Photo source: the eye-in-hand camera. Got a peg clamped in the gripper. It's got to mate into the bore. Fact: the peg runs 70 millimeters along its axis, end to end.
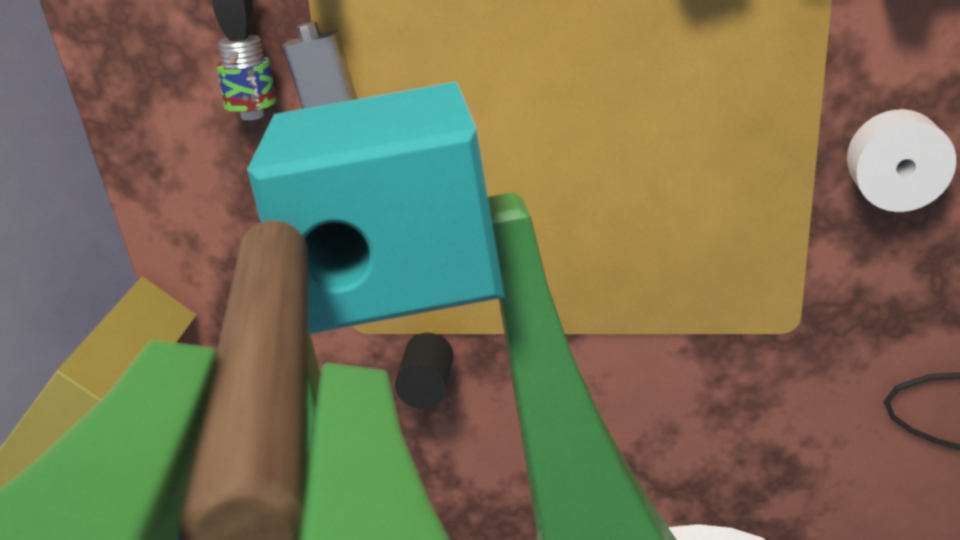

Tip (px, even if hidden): (273, 250)
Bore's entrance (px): (334, 256)
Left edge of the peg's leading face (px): (248, 245)
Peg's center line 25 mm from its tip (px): (267, 315)
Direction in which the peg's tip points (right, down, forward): [-0.16, -0.32, 0.93]

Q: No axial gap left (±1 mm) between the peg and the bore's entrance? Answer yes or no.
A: Yes
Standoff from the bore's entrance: 0.6 mm
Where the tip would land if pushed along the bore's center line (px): (274, 248)

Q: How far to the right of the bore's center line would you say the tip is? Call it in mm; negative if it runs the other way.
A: -8.4

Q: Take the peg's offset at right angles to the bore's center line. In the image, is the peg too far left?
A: Yes

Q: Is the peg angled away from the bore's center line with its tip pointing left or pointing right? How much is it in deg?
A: 3° left

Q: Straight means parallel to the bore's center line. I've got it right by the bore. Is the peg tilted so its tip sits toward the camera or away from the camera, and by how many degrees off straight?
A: Tip away from the camera, 3°

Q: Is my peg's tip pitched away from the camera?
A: Yes.
